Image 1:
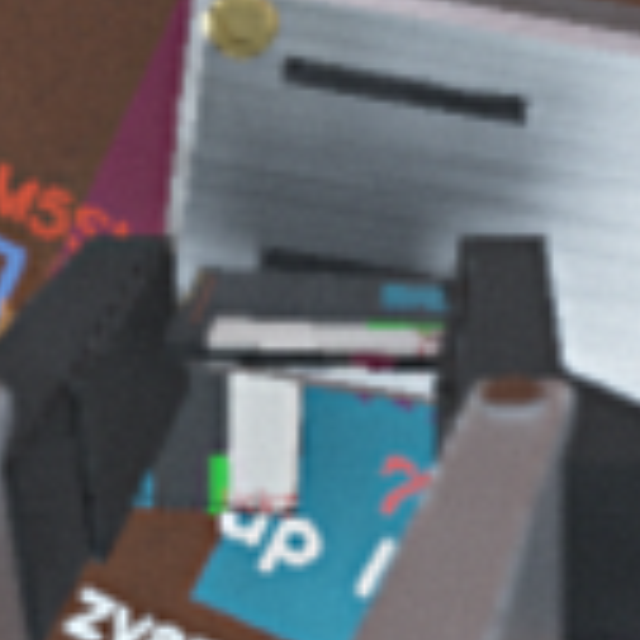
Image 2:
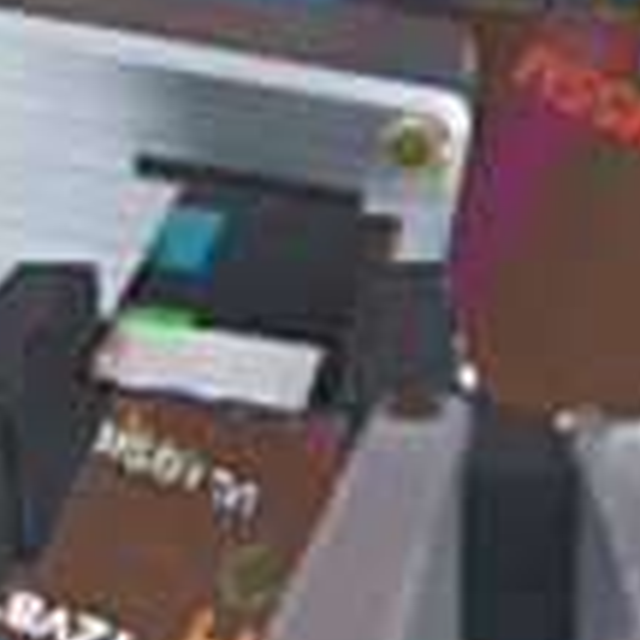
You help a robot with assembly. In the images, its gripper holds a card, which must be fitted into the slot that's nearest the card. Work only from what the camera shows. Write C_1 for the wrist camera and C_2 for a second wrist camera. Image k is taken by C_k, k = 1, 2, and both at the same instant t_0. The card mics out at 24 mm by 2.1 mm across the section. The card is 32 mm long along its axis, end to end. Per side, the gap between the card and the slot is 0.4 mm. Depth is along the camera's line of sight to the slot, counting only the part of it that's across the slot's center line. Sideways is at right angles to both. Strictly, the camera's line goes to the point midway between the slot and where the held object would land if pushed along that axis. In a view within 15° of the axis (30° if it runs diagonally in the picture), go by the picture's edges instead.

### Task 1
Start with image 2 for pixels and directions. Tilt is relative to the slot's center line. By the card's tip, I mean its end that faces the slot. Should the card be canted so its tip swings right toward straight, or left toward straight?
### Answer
Left

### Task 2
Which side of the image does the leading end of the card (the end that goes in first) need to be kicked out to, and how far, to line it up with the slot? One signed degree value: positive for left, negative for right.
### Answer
4°

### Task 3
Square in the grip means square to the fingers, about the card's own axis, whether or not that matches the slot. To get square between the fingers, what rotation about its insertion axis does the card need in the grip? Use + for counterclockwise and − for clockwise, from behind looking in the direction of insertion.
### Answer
5°

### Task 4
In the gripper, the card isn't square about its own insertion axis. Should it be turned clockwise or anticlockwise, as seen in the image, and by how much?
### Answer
anticlockwise, 5°

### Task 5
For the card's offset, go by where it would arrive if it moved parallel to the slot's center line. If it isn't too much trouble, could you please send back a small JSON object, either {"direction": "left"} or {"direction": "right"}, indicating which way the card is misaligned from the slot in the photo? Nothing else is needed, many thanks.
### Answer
{"direction": "right"}

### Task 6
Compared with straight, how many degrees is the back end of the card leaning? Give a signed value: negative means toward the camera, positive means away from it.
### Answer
+8°

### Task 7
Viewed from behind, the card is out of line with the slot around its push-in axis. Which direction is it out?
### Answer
Counterclockwise

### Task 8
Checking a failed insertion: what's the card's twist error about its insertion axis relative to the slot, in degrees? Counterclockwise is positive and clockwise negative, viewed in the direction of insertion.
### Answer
5°

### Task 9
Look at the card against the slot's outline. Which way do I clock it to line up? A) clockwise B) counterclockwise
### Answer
A
